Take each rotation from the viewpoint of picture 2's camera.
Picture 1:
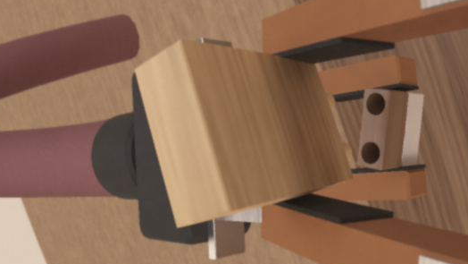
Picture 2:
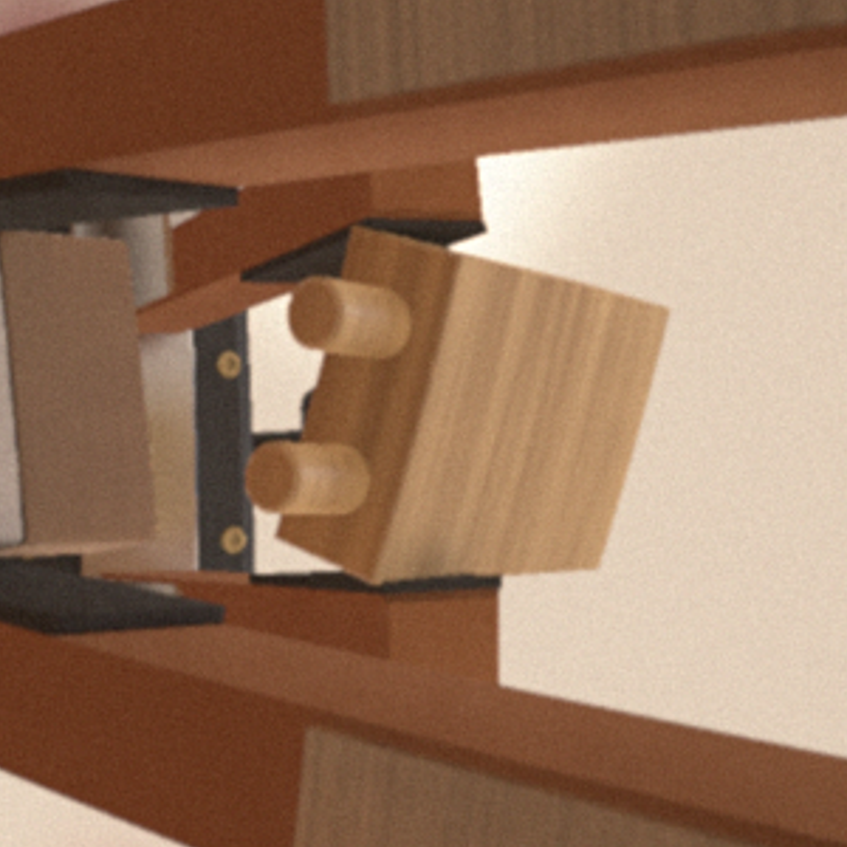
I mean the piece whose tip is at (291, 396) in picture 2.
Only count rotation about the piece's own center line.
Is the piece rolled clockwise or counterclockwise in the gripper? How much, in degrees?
20.4° clockwise
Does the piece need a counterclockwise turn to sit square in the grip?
Yes
